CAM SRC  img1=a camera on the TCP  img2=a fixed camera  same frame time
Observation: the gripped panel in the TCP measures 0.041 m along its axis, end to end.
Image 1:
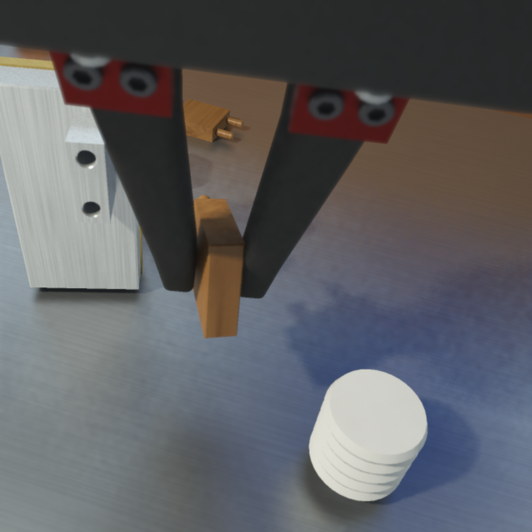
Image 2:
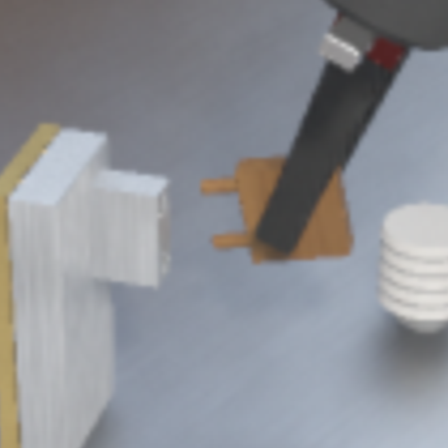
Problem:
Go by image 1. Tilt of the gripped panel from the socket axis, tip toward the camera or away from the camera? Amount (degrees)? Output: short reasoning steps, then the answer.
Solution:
Tip at (202, 226)
30 mm back along its center line: (217, 272)
If it were straight, that would be at (204, 288)
The difference has a component of 15.6 px toward the camera
At about 2.52 px/mm, that's 15.6 / 2.52 = 6.2 mm
Its back end leans asin(6.2 / 30) = 12° that way, so its tip points away from the camera
So: away, 12 degrees
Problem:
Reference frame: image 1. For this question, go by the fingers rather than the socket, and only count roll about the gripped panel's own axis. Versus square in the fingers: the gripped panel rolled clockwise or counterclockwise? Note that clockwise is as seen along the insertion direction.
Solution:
counterclockwise
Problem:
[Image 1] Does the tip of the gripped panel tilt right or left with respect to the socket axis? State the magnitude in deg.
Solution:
left, 5 degrees
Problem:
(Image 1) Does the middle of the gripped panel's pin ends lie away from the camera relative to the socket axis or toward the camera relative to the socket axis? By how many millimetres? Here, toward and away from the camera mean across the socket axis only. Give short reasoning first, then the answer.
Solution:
Image 1: tip at (202, 226), socket at (89, 185)
Image 2: tip at (207, 215), socket at (164, 233)
Let g be the gap along the axis, d the offset away from image 1's camera, and s the offset to the right in image 1
s ≈ 36.8 mm
In image 1 it looks 3.3 mm out along the axis: 0.57 g + 0.81 d - 0.15 s = 3.3
In image 2 it looks 11.8 mm out along the axis: 0.97 g + 0.11 d + 0.23 s = 11.8
Solving: g = 2.4 mm, d = 9.2 mm
So: away, 9.2 mm
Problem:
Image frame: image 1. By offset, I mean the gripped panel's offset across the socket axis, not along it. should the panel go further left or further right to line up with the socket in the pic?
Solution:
further left
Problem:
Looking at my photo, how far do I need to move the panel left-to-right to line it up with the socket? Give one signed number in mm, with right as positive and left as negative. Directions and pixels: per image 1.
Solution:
-36.8 mm
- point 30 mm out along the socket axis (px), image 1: (74, 246)
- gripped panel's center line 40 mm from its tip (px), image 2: (339, 204)
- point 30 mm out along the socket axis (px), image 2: (268, 249)
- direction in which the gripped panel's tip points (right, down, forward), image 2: [-1.00, 0.07, 0.06]
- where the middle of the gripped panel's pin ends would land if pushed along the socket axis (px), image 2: (199, 213)
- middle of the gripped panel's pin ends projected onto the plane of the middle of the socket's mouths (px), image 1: (202, 222)
